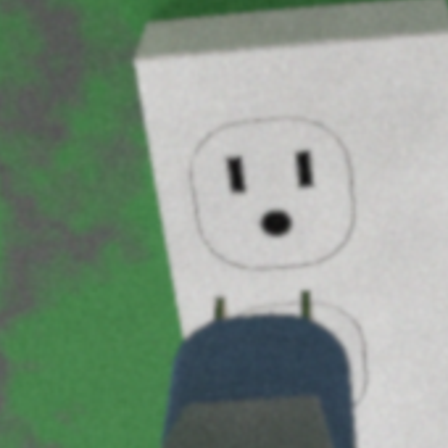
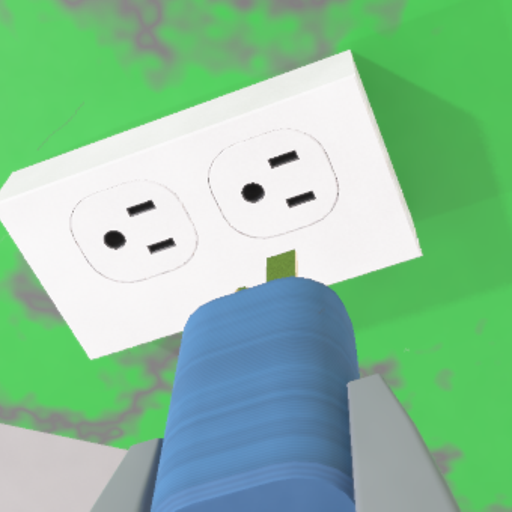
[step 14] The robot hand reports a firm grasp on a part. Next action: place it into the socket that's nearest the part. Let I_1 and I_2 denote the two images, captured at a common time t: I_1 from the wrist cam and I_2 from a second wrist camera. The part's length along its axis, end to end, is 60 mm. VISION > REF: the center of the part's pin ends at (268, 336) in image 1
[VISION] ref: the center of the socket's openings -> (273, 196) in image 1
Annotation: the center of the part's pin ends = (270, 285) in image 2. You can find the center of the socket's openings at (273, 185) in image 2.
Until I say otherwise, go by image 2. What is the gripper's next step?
It's lined up and straight, so push it straight in.
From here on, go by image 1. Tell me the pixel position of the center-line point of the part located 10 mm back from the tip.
(267, 377)
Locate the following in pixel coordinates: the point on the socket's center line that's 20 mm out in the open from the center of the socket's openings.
(271, 253)
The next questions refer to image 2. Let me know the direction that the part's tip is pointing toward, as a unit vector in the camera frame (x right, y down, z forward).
[0.00, -0.44, 0.90]
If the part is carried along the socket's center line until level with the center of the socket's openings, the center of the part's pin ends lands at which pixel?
(273, 186)
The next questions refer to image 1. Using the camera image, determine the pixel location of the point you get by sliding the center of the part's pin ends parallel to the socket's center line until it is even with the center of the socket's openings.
(273, 197)
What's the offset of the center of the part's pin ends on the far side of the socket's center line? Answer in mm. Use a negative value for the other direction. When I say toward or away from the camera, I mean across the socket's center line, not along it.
+0.2
